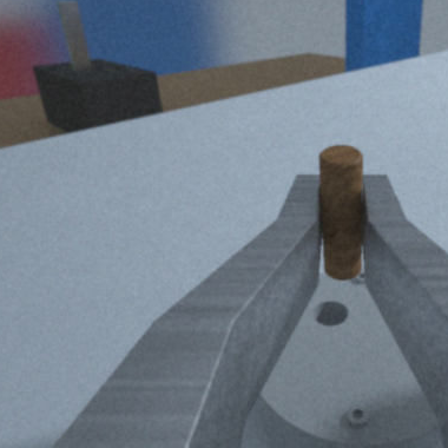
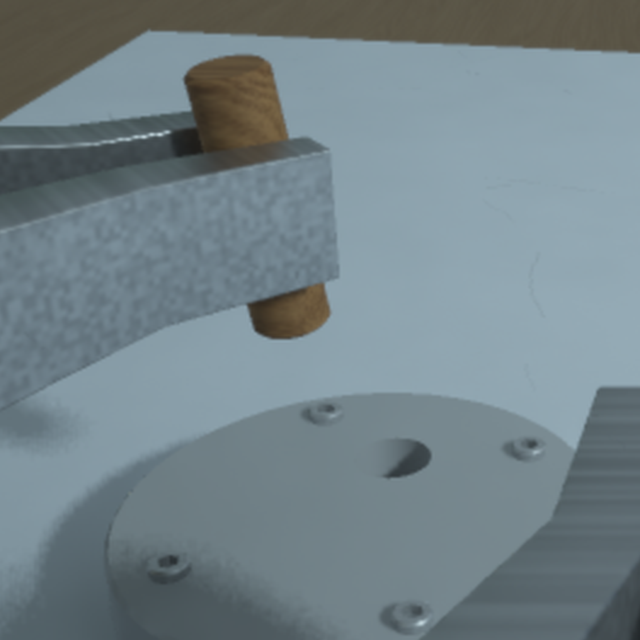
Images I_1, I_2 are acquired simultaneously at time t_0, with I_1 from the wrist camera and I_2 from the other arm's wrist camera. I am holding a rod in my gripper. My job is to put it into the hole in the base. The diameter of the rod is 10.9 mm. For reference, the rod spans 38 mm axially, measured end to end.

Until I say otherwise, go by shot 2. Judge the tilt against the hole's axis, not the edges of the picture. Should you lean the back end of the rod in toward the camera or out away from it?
away
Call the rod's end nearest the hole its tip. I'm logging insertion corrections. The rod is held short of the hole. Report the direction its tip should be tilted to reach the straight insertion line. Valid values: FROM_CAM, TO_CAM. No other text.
TO_CAM
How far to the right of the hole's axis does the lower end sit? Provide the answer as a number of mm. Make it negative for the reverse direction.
-13.0
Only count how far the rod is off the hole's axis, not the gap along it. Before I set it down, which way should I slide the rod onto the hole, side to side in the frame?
Right
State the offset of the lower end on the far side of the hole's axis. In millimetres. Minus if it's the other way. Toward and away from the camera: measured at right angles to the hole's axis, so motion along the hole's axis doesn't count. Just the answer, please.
-10.7
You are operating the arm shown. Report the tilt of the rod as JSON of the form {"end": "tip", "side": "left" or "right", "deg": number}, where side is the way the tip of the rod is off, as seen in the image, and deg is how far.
{"end": "tip", "side": "right", "deg": 7}
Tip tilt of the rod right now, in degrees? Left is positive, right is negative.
-7°
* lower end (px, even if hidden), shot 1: (342,268)
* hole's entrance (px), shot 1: (330,313)
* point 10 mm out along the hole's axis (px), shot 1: (330,289)
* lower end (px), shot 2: (293,322)
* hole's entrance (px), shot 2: (393,457)
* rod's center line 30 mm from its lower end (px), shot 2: (241,123)
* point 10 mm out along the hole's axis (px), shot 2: (389,404)
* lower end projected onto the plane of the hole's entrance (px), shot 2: (312,502)
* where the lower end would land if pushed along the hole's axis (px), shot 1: (342,349)
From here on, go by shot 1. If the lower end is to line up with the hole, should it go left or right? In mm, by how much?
left, 3.9 mm
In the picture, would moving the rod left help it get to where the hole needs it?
Yes
